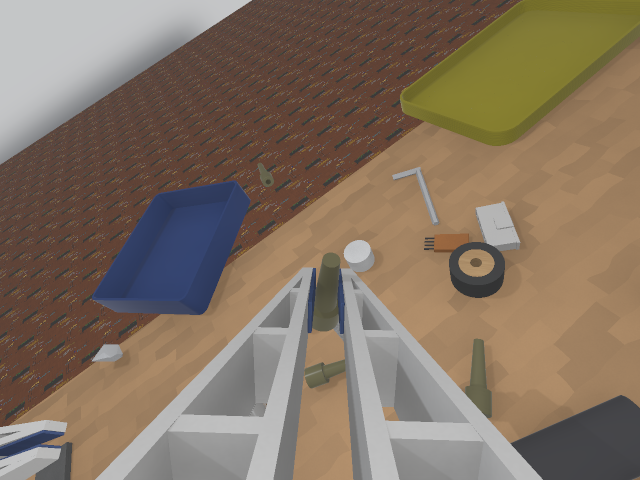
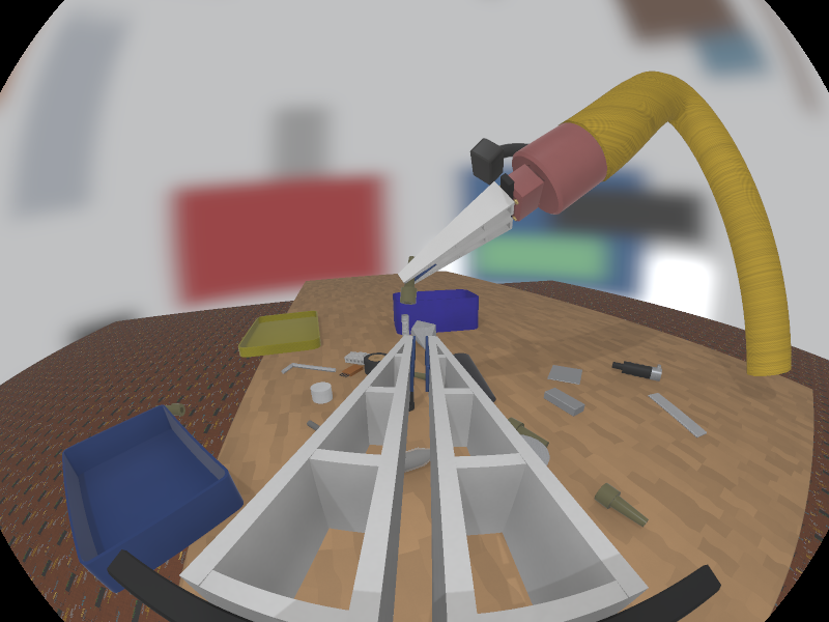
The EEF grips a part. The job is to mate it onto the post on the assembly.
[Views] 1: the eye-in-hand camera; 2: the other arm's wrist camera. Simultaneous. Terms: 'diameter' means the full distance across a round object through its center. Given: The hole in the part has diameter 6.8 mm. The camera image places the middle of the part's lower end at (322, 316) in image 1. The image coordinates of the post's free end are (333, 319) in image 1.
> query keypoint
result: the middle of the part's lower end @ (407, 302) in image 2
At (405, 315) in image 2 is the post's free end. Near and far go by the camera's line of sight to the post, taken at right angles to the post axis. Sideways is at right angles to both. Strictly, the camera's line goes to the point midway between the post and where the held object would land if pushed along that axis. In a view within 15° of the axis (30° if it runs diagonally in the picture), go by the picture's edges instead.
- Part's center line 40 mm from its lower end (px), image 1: (330, 264)
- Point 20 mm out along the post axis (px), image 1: (318, 299)
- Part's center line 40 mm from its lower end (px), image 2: (411, 260)
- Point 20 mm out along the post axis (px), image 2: (404, 293)
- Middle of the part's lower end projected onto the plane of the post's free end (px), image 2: (408, 315)
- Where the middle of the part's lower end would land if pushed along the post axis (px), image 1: (331, 326)
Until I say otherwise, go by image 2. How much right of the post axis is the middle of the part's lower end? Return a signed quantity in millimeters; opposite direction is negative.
3
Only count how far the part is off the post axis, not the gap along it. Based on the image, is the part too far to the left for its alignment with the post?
No
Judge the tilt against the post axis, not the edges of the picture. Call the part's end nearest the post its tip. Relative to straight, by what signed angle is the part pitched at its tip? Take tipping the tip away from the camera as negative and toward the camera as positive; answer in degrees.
+23°
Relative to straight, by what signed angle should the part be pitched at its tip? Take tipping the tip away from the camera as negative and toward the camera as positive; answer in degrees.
-23°
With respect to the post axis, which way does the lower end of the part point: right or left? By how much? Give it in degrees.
Left, 8°
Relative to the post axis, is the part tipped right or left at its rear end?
Right
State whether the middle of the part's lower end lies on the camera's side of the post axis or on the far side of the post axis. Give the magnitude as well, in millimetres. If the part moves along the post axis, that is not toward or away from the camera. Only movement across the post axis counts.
Camera's side, 2 mm
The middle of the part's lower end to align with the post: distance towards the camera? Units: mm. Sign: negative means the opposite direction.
-2
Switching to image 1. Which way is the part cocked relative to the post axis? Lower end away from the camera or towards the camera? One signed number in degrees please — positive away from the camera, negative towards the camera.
15
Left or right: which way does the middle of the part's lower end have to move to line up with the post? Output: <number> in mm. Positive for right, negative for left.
3
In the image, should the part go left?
No
